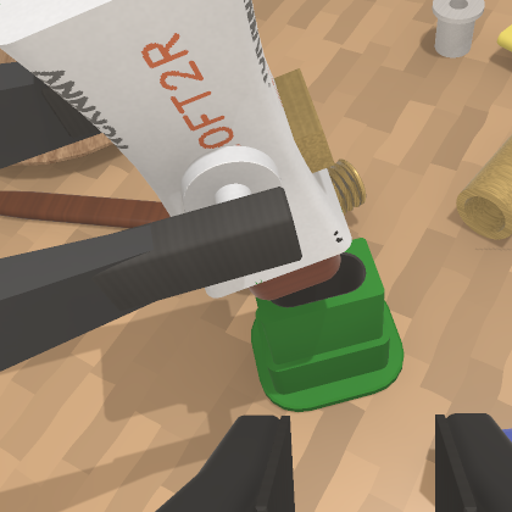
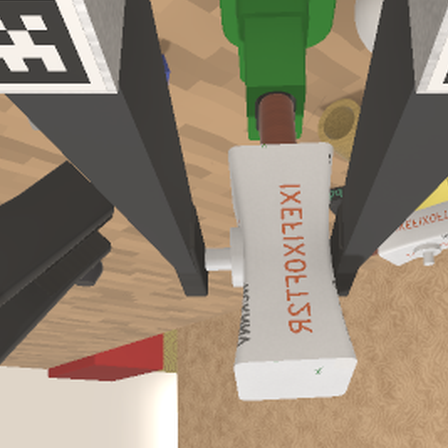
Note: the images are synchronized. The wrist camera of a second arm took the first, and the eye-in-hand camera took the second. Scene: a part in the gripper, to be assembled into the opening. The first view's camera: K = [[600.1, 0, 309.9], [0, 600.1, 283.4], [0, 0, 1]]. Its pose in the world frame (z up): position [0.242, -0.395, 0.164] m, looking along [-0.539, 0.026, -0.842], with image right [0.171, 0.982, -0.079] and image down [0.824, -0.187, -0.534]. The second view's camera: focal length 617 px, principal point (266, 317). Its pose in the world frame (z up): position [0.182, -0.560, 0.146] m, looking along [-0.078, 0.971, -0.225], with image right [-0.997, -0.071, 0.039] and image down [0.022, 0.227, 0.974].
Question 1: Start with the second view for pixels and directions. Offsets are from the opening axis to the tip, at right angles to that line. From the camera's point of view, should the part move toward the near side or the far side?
Toward the far side.
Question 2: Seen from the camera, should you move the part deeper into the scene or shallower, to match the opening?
Deeper
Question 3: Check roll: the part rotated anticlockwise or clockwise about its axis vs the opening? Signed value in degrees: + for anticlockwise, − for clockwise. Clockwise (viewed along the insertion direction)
0.0
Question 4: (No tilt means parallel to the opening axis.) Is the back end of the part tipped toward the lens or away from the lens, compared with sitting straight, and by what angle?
Toward the lens, 10.7°
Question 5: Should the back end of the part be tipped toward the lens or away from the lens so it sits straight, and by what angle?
Away from the lens, 10.7°
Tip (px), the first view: (295, 273)
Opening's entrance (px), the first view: (315, 279)
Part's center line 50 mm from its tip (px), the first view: (211, 122)
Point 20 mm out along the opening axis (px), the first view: (308, 228)
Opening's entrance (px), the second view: (275, 114)
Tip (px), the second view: (275, 120)
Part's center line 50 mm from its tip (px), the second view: (286, 267)
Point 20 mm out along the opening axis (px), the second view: (278, 174)
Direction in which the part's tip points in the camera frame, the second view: [-0.05, -0.91, 0.40]
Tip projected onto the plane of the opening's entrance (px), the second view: (275, 106)
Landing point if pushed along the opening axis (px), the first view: (297, 283)
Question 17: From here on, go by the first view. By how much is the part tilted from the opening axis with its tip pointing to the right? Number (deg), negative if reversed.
10.7
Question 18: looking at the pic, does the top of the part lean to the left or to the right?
left
